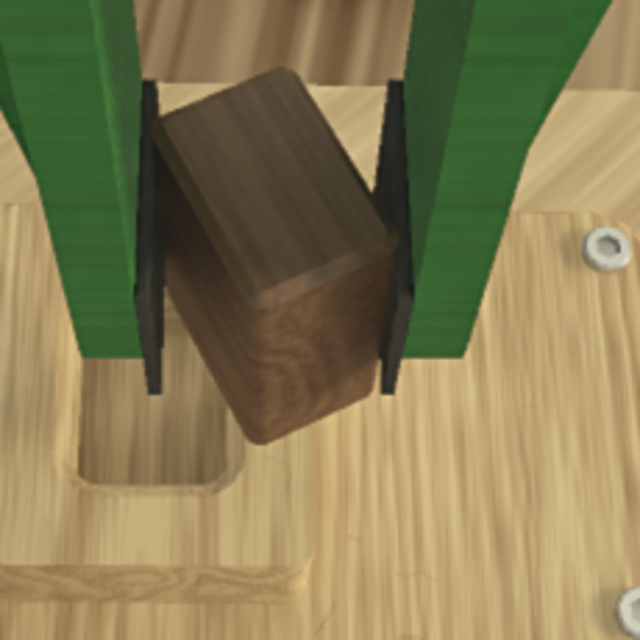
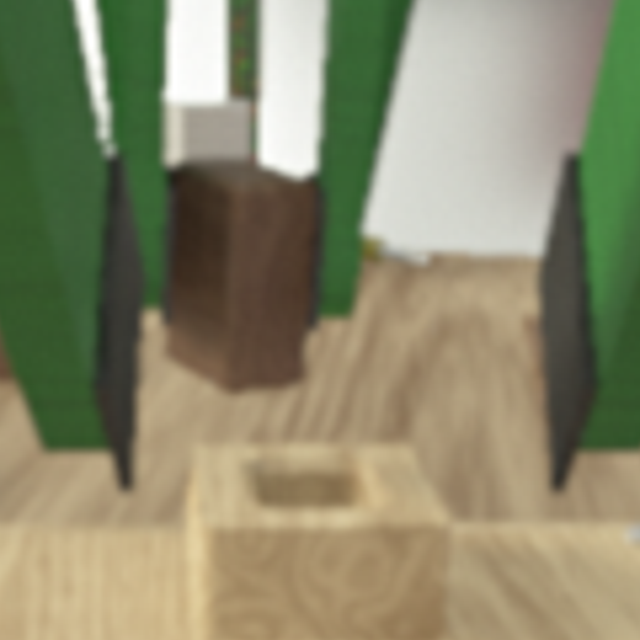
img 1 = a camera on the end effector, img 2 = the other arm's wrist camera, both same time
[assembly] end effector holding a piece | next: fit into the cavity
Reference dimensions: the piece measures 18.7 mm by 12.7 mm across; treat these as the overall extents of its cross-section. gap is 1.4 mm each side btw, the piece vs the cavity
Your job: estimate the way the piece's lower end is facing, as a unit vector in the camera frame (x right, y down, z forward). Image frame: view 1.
[0.00, 0.45, 0.89]
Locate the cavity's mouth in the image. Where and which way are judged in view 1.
[150, 376]
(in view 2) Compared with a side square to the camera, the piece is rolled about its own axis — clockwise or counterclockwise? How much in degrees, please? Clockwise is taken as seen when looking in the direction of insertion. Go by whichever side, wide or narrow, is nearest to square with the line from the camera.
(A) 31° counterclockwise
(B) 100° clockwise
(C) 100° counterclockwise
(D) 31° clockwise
A
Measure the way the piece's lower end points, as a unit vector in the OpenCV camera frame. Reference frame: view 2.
[-0.07, 0.95, 0.32]
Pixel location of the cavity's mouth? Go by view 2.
[313, 482]
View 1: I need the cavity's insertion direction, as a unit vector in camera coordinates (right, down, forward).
[-0.03, 0.39, 0.92]
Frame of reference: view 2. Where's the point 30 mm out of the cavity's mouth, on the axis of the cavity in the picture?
[319, 265]
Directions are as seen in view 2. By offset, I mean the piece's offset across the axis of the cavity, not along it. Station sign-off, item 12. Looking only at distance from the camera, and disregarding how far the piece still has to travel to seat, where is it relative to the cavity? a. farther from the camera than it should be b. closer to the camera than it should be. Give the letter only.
a
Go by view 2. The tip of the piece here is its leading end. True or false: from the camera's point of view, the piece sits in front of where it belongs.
False
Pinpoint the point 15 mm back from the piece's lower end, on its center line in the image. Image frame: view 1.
[270, 259]
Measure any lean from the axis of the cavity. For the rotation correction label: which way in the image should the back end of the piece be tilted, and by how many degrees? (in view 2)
Left, 2°
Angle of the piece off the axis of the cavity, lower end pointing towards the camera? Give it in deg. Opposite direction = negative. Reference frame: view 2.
-4
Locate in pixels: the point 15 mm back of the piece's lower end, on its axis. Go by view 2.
[238, 264]
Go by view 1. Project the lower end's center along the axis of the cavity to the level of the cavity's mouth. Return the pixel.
[262, 397]
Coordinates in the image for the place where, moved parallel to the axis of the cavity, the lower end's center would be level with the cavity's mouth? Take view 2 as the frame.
[231, 477]
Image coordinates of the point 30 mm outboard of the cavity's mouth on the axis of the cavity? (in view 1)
[140, 244]
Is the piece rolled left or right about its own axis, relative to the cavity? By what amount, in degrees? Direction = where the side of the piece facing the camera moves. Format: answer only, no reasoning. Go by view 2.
27° right
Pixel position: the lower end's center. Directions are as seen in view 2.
[233, 373]
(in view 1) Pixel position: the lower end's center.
[268, 340]
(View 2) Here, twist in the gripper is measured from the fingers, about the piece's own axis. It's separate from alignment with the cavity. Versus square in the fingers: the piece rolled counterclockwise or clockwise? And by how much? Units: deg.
27° counterclockwise
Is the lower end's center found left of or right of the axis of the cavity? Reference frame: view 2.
left
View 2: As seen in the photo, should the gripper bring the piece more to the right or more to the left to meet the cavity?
It should bring it more to the right.
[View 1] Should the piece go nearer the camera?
No
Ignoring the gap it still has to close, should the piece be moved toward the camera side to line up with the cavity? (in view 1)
No
